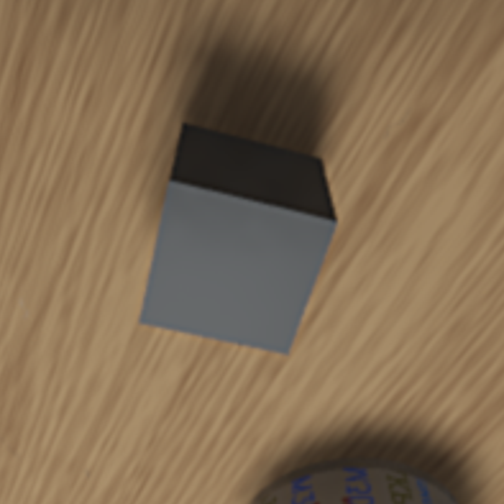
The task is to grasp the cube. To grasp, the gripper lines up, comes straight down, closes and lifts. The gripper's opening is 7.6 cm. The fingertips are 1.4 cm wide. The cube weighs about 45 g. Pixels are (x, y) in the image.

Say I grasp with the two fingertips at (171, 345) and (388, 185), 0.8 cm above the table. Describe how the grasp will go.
A finger catches its edge, and pushes it aside.
